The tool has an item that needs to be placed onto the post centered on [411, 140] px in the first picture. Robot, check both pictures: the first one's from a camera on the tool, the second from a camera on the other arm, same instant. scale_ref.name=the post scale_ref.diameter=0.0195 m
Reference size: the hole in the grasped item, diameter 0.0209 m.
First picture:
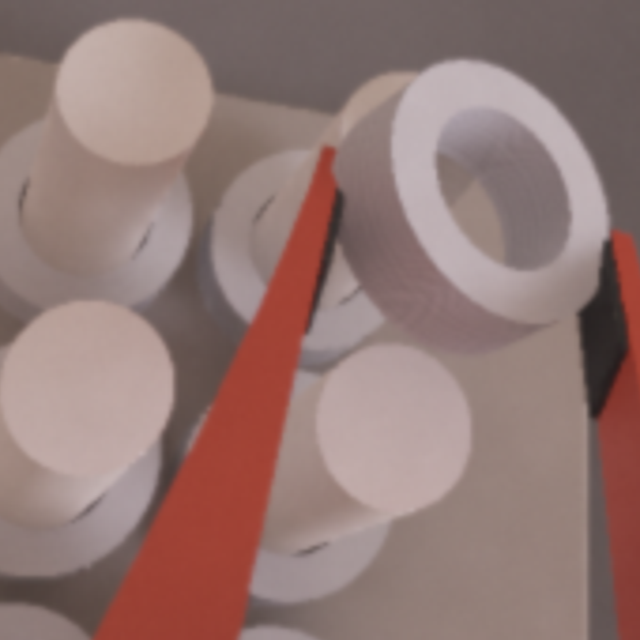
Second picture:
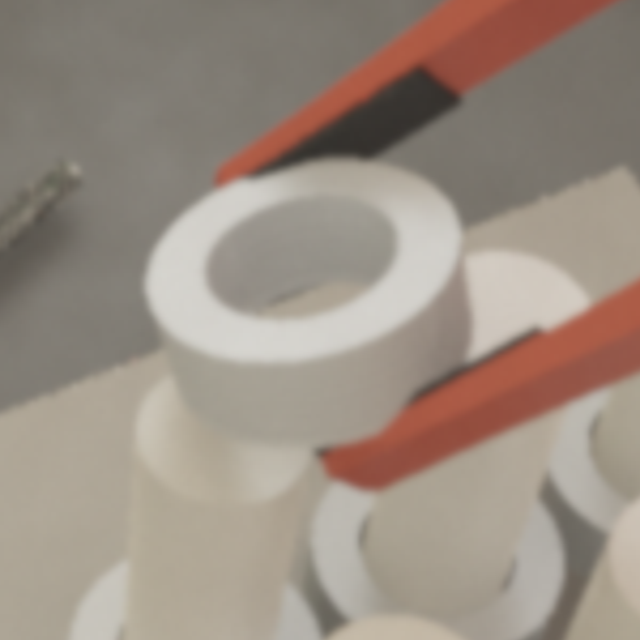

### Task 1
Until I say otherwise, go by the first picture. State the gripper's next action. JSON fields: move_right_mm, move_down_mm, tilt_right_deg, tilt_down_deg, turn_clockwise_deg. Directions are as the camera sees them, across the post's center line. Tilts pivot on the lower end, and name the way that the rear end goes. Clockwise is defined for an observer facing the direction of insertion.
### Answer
{"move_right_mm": -1.6, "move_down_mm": -13.0, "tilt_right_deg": -18, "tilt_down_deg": 7, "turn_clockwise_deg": 0}
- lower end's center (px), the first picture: x=439, y=225
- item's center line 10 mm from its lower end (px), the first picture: x=490, y=195
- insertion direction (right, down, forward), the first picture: [-0.30, 0.43, 0.85]
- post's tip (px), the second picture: x=224, y=432
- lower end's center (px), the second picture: x=320, y=345
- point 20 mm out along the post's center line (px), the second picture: x=239, y=320
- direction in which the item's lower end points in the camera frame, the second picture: [0.30, 0.72, 0.63]
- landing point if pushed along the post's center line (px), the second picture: x=315, y=375
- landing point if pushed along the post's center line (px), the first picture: x=424, y=238
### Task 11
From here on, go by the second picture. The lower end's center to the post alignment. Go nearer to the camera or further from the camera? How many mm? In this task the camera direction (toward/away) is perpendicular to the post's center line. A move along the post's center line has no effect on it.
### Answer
nearer, 10 mm
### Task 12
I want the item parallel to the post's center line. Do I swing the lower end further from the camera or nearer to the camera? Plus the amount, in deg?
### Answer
further, 10°
